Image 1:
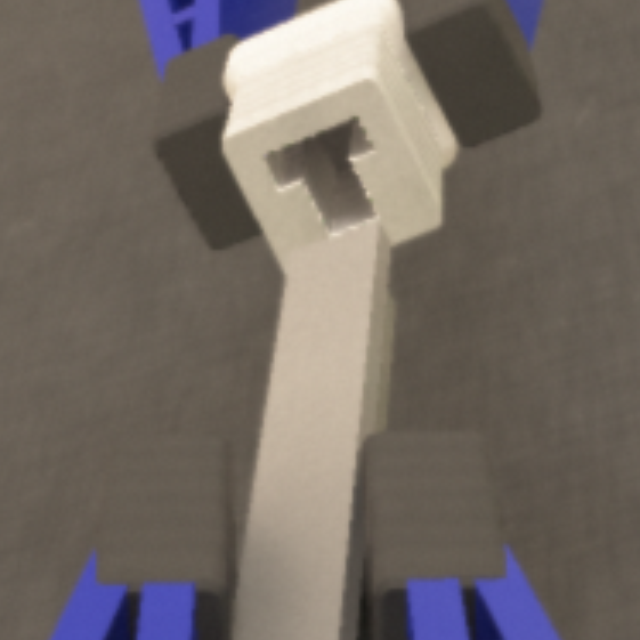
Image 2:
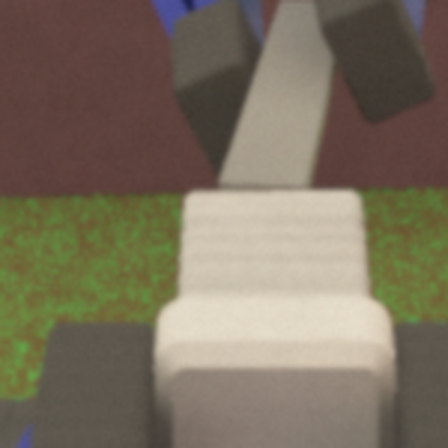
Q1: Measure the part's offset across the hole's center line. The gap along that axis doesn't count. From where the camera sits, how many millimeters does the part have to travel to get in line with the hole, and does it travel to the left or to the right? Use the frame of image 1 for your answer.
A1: 3.0 mm, to the left
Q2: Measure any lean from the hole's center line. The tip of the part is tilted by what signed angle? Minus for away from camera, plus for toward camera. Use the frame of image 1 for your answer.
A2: +12°
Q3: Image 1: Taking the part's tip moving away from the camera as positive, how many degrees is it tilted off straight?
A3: -12°
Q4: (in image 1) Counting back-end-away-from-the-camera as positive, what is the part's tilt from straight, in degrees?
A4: 12 degrees
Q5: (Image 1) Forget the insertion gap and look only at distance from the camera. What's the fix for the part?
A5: Move it toward the camera.
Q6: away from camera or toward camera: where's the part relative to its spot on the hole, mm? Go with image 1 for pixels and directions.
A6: away from camera, 2.9 mm
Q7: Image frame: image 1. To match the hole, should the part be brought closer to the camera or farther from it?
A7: Closer
